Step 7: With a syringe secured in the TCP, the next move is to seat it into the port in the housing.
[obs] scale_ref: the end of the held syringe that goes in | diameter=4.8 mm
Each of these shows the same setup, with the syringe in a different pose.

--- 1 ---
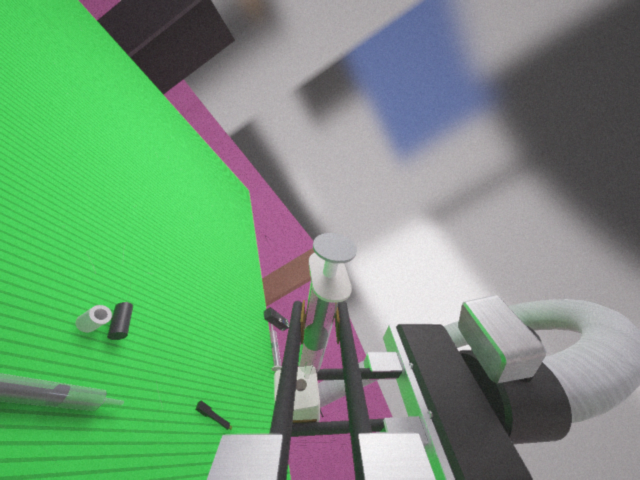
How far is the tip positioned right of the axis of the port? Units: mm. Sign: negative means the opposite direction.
4.5

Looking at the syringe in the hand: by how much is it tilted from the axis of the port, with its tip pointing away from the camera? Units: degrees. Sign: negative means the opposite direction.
2
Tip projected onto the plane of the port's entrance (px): (307, 382)
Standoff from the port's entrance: 9.2 mm

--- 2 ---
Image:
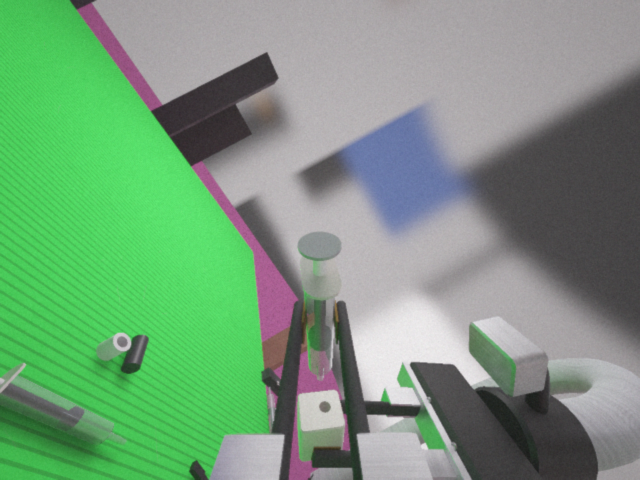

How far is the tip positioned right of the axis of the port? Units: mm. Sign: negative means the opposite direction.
-4.3

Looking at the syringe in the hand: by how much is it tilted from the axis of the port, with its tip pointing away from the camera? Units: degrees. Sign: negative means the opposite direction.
17
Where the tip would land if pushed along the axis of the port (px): (318, 405)
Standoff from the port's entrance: 25.2 mm
